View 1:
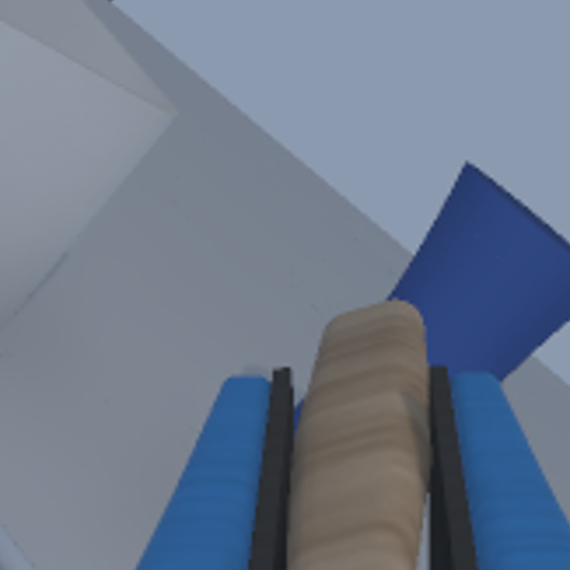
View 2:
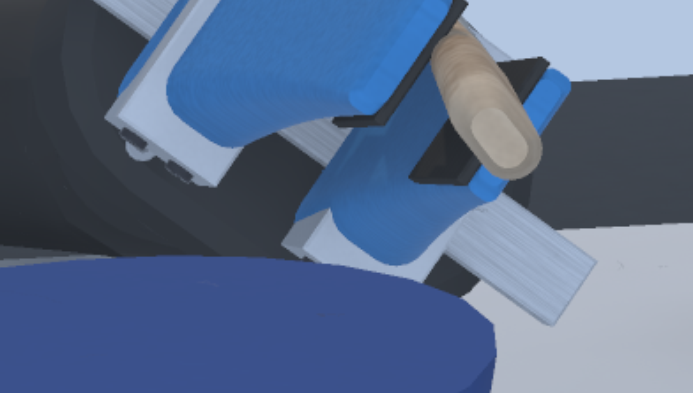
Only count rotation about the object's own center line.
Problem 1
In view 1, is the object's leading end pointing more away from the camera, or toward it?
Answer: away
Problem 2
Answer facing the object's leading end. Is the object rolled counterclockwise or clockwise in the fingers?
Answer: clockwise
